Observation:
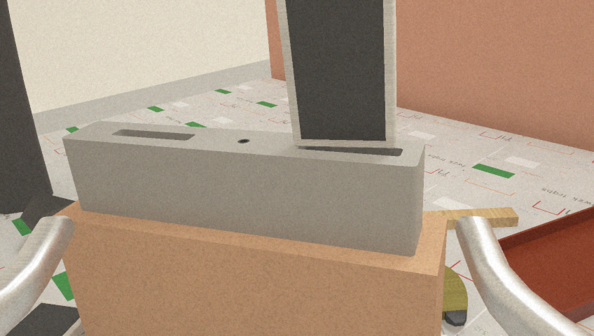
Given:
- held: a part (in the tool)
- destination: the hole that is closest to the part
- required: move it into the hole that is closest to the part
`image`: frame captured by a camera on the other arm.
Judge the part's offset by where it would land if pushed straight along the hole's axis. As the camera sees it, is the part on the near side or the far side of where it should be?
the far side

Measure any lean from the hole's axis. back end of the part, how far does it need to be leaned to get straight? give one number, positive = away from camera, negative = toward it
+7°

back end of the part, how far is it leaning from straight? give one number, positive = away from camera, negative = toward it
-7°

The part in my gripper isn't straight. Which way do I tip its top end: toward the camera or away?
Away from the camera.

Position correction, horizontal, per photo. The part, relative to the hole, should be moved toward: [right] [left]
Right

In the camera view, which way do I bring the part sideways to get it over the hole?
To the right

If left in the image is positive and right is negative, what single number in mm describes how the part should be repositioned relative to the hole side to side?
-2.4 mm

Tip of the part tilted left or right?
Right

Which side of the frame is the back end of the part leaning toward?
Left

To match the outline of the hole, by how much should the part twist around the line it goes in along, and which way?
Clockwise, 6°.
